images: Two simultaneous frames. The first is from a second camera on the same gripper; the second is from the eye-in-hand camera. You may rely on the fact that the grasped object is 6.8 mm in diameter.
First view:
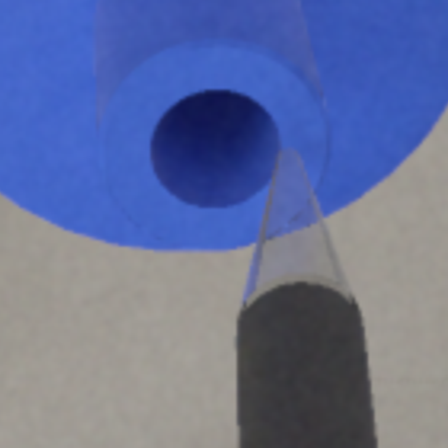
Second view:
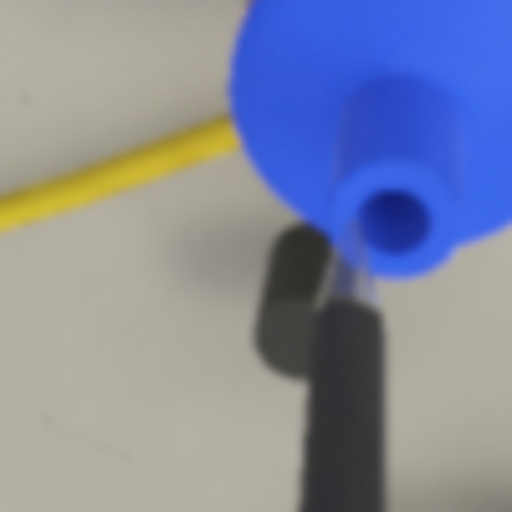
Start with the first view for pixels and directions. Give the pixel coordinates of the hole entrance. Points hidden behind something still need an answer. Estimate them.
(215, 149)
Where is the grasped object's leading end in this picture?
(288, 157)
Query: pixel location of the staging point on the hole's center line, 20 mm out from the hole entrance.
(237, 308)
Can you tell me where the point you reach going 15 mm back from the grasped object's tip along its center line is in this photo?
(297, 287)
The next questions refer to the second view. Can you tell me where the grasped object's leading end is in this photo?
(351, 223)
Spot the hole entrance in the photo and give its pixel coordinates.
(393, 222)
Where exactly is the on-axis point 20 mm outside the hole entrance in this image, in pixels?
(383, 338)
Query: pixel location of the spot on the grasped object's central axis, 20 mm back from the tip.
(347, 331)
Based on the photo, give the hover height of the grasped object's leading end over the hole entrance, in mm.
1.3
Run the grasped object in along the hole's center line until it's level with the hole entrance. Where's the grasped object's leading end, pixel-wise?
(352, 217)
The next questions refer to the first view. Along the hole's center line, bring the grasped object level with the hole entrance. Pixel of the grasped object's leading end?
(286, 148)
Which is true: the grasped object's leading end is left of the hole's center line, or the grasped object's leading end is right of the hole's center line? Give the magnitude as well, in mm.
4.2 mm right
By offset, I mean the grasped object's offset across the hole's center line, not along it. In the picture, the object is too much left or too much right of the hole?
Too much right
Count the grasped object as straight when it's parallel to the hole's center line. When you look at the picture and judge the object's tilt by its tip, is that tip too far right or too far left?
The tip is too far right.
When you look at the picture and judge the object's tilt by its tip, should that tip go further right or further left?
The tip should go further left.
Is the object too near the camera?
No
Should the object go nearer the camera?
Yes
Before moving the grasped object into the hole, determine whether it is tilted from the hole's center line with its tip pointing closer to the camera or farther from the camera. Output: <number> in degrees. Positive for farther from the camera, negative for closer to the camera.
-3
